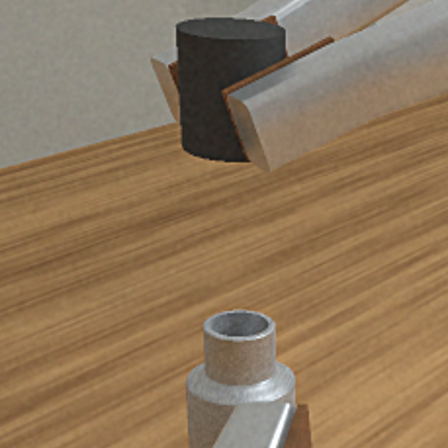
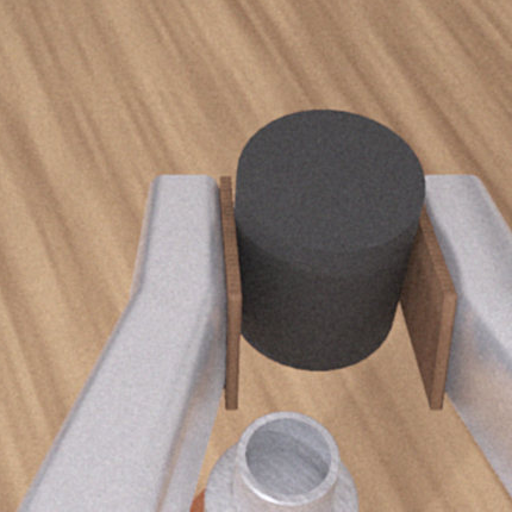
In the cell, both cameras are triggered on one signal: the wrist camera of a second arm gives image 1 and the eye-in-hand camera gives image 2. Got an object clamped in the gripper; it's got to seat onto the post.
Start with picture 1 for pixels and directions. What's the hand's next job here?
It's lined up and straight, so push it straight on.

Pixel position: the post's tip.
[239, 324]

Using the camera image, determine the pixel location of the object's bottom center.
[234, 147]

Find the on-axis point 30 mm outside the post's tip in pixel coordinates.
[235, 204]

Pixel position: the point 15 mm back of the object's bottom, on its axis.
[232, 79]

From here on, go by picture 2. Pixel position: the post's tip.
[288, 455]

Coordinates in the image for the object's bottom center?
[311, 301]

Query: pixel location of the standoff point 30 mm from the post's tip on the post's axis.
[303, 353]

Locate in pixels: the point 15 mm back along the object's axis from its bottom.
[322, 232]

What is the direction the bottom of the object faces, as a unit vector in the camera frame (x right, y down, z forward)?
[0.00, 0.66, 0.75]

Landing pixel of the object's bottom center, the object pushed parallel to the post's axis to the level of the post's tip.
[288, 457]

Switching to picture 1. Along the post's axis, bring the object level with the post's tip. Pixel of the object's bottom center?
[240, 324]

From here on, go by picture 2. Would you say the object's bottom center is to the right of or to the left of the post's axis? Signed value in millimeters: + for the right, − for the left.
0.0

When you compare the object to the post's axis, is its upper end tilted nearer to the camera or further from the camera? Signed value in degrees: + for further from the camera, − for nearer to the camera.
0
